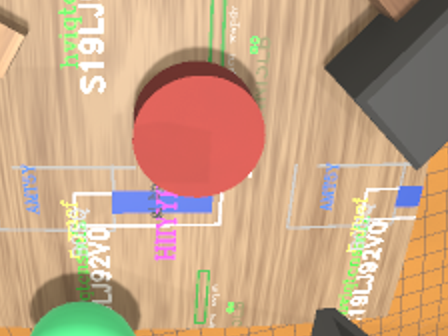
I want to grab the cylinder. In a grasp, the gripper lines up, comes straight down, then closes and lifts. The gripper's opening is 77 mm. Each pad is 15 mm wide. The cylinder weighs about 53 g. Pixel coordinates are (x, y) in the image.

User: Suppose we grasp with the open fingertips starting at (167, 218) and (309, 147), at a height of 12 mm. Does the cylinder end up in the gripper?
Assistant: No
